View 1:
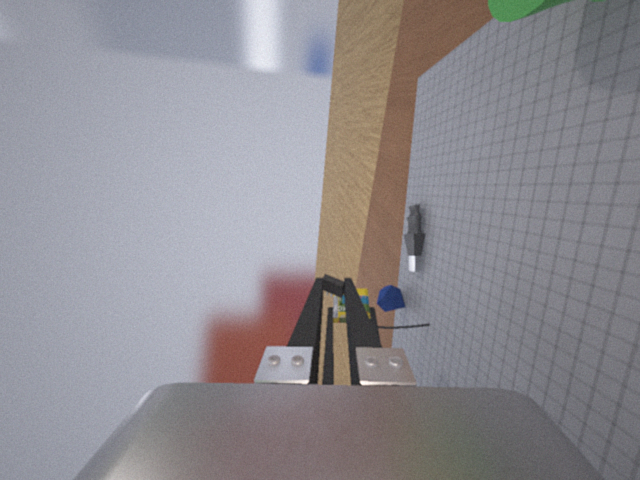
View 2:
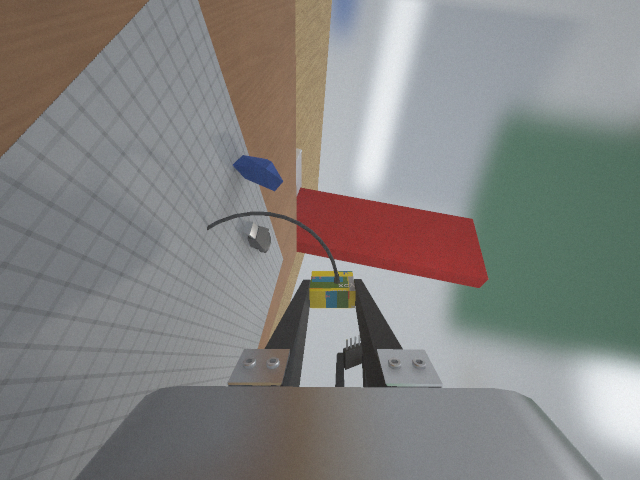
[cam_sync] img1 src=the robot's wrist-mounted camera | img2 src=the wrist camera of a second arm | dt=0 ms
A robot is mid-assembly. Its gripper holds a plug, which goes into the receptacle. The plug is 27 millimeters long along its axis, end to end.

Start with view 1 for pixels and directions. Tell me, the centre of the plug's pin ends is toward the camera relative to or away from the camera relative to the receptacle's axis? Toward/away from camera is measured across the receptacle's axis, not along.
toward
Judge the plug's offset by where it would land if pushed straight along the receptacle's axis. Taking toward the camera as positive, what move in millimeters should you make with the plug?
-7.7 mm
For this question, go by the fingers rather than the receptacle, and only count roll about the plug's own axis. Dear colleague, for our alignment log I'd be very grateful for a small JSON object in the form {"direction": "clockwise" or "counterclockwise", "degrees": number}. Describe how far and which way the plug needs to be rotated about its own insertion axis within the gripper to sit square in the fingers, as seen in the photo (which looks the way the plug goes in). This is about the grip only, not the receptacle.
{"direction": "counterclockwise", "degrees": 24}
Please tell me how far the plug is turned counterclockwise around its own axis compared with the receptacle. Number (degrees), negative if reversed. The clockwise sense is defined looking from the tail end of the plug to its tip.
-24
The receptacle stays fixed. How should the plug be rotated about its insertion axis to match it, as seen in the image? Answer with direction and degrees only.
counterclockwise 24 degrees
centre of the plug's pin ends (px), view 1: [333, 297]
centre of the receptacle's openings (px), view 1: [347, 303]
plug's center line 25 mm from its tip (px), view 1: [333, 281]
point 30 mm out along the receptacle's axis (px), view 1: [349, 287]
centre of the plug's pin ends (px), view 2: [353, 337]
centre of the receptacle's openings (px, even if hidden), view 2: [337, 301]
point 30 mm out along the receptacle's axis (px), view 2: [337, 333]
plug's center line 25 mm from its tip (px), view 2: [352, 362]
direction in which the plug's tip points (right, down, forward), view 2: [-0.03, -0.92, -0.38]
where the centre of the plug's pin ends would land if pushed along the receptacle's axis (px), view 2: [354, 307]
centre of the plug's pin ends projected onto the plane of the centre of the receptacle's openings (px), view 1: [333, 311]
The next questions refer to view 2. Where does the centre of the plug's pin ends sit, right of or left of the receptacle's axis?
right
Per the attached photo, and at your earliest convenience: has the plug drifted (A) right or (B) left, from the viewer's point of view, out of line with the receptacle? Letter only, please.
A
